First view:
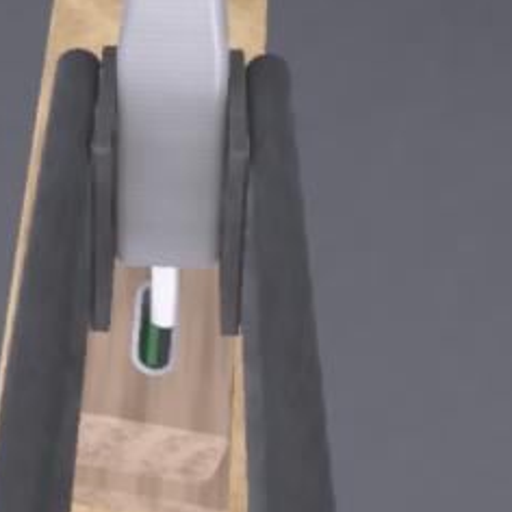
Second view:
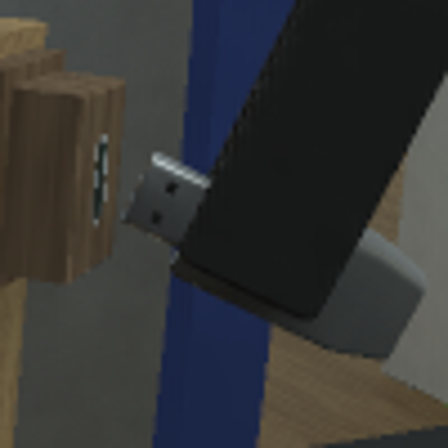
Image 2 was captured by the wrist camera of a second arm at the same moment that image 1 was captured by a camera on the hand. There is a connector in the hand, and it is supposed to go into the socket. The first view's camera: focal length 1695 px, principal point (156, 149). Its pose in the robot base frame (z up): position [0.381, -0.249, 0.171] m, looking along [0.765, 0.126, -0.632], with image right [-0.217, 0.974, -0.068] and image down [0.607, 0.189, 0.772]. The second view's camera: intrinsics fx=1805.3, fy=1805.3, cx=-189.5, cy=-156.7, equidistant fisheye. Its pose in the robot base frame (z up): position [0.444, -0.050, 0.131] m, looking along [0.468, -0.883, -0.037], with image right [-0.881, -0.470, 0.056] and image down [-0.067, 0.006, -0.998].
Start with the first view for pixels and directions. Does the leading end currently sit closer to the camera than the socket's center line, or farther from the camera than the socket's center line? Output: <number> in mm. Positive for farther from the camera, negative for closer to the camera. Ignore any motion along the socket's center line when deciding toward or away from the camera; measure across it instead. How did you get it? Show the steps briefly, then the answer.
The first view: leading end at (166, 300), socket at (155, 326)
The second view: leading end at (136, 186), socket at (99, 180)
Let g be the gap along the axis, d the offset away from the first view's camera, and s the offset to the right in the first view
s ≈ -0.1 mm
In the first view it looks 2.4 mm out along the axis: 0.57 g + 0.82 d = 2.4
In the second view it looks 3.9 mm out along the axis: 0.95 g - 0.01 d - 0.3 s = 3.9
Solving: g = 4.1 mm, d = 0.1 mm
=> 0.1

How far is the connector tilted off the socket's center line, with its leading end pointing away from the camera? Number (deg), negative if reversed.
-18

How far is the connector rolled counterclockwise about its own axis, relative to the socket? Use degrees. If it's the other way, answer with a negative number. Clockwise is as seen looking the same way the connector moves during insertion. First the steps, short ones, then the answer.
Across its leading end, its midline runs from (151, 300) to (180, 300)
Matched to the socket, that would run from (151, 300) to (180, 300)
So it's rolled about 0°
=> 0
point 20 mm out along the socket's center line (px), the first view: (212, 190)
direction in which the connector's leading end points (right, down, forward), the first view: [-0.02, 0.87, 0.49]
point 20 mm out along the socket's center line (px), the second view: (284, 205)
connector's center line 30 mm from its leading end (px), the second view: (390, 309)
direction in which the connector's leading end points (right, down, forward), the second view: [-0.88, -0.42, 0.23]
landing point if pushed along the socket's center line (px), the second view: (99, 180)
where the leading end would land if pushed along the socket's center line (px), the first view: (155, 326)

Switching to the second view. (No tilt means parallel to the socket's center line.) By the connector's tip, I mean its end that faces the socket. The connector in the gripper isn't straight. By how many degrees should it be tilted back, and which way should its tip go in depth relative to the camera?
17°, tip away from the camera
